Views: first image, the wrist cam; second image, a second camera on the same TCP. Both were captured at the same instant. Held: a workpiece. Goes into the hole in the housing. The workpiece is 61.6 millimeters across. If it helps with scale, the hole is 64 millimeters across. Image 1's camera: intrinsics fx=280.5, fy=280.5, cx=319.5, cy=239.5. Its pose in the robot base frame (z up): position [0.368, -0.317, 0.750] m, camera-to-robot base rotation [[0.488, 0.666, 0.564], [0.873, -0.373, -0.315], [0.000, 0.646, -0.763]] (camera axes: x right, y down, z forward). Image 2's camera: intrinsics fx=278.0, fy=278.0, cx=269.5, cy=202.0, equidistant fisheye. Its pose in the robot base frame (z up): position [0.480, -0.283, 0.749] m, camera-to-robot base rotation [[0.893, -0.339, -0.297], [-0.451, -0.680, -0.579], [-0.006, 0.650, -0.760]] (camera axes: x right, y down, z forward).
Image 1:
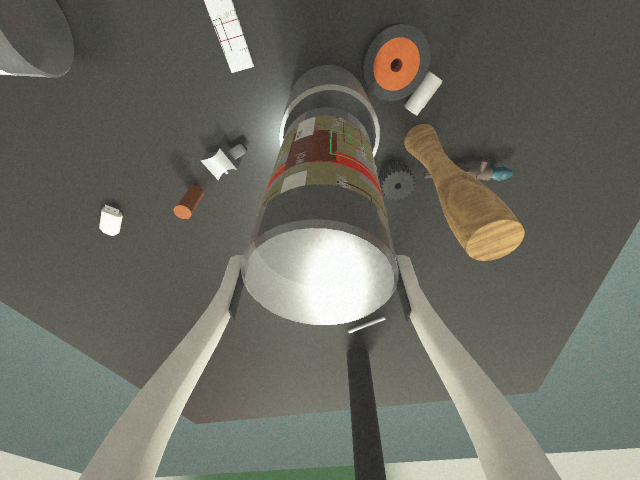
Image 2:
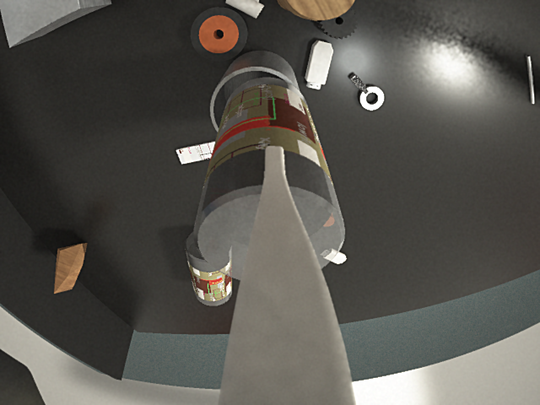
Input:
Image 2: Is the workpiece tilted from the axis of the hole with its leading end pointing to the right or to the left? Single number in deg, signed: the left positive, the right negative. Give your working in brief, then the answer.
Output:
Leading end at (266, 115)
30 mm back along its center line: (266, 135)
If it were straight, that would be at (265, 133)
The difference has a component of 1.4 px to the right
At about 1.56 px/mm, that's 1.4 / 1.56 = 0.9 mm
Its tail end leans asin(0.9 / 30) = 2° that way, so its leading end points to the left
Final answer: 2
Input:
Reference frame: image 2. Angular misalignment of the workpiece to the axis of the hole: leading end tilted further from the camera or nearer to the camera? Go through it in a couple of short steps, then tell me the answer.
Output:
If it were straight, the workpiece would be seen about 23° from end-on
It's seen about 25° from end-on
Its tail end leans 25 - 23 = 2° further from the camera, so its leading end points nearer to the camera
Final answer: Nearer
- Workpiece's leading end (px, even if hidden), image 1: (326, 152)
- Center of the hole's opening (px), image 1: (329, 141)
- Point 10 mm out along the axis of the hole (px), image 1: (329, 146)
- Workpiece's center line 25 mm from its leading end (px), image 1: (325, 169)
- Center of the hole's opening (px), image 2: (256, 112)
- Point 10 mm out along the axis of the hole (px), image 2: (255, 117)
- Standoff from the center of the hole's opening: 1.6 mm
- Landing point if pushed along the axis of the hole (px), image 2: (266, 115)
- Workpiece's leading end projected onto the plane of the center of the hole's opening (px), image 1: (326, 151)
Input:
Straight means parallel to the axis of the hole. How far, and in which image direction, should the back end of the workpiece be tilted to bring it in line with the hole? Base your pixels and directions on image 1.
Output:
3° to the right
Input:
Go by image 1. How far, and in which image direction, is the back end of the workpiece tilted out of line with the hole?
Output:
3° to the left
